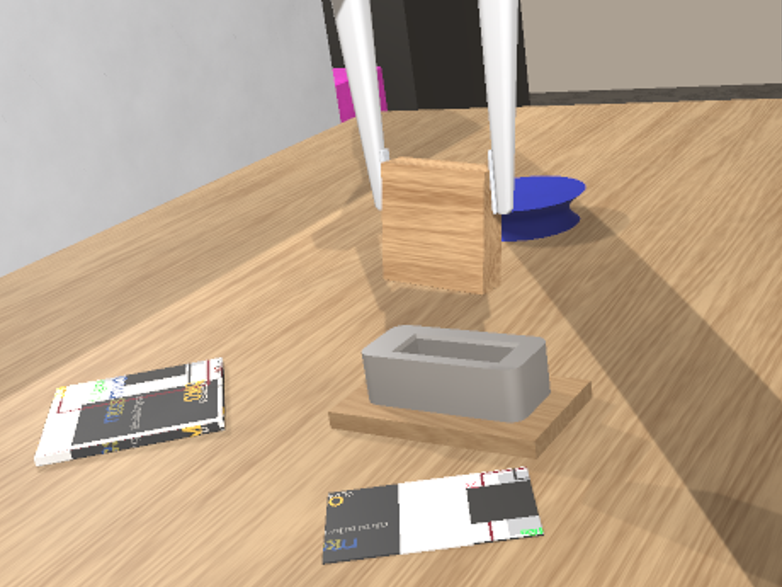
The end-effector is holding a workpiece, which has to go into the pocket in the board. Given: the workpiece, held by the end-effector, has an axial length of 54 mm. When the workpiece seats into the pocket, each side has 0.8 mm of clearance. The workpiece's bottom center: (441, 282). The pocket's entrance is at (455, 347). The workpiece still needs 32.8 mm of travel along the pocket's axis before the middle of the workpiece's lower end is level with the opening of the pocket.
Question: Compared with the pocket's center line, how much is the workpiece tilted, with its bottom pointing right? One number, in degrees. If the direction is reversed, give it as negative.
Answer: -7
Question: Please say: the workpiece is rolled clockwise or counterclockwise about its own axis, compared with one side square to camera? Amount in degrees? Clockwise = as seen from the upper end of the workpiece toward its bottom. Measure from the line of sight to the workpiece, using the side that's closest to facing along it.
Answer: clockwise, 30°
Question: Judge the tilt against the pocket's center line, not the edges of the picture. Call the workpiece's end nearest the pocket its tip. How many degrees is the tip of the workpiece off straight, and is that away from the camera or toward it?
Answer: 3°, toward the camera
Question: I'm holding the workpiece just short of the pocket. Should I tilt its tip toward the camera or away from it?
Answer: Away from the camera.
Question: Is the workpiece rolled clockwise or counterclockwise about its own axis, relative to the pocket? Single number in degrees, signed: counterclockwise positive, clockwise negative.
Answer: 0
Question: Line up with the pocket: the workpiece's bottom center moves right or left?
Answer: right
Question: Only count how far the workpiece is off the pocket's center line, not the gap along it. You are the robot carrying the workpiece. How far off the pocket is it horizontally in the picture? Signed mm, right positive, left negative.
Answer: -2.3 mm
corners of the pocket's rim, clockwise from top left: (396, 350), (416, 335), (515, 344), (496, 361)
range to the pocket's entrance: 52.7 cm
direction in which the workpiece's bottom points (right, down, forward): [0.01, 0.95, 0.33]
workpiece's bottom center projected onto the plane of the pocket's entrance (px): (450, 348)
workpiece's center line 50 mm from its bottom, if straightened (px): (427, 175)
